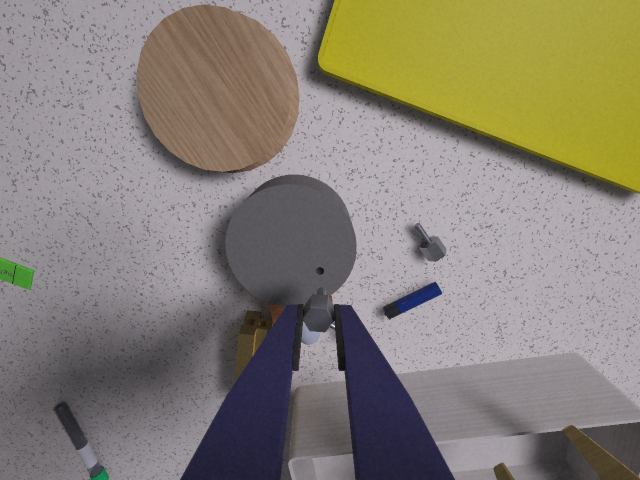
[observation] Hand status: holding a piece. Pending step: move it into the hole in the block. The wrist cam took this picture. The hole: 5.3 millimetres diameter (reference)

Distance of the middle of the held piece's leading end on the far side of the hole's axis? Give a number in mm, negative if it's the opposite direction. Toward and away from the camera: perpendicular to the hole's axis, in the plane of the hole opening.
-1

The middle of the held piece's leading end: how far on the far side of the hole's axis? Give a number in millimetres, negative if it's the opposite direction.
-1

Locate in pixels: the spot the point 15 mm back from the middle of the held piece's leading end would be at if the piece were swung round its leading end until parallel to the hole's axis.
(321, 306)

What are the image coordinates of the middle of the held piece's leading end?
(321, 291)

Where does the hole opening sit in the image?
(319, 271)

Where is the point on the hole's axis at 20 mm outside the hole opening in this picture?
(319, 286)

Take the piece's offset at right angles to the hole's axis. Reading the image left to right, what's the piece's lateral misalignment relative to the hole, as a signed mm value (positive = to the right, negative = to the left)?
+1 mm

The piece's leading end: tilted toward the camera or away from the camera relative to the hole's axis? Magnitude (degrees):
2° away

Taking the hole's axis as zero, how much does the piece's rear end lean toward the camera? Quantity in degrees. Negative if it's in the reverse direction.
2

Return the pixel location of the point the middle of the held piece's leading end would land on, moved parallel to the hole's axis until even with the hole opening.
(321, 270)

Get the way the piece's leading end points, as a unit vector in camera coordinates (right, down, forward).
[0.06, -0.31, 0.95]

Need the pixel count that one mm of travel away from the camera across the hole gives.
1.5
